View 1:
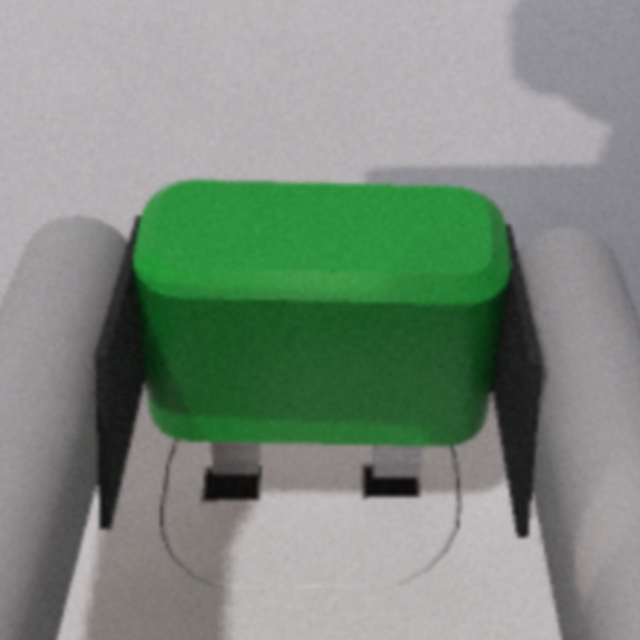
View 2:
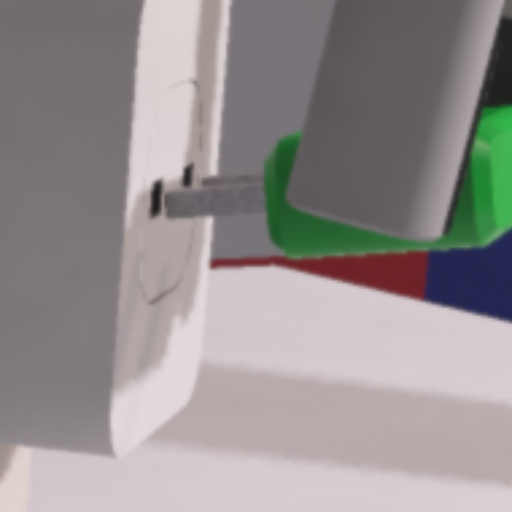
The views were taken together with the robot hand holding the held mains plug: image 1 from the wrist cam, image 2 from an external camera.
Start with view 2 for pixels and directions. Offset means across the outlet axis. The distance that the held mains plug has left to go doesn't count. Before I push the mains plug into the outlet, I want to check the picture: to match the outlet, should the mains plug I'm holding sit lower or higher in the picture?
higher

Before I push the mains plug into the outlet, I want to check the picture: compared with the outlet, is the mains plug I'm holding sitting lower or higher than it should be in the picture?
lower

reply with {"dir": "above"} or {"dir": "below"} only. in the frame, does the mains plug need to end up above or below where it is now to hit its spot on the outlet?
{"dir": "above"}

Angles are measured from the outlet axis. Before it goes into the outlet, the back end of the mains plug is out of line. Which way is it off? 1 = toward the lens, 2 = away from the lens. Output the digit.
1

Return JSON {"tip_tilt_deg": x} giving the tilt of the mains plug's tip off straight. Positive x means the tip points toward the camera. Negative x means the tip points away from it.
{"tip_tilt_deg": -4}

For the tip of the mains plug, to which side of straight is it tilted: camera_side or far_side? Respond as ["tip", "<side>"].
["tip", "far_side"]

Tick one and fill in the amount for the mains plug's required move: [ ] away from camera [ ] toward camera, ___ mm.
Away from camera, 1 mm

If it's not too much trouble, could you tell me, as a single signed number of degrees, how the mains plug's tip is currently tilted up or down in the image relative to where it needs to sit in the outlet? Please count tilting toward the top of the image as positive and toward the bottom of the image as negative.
-9°
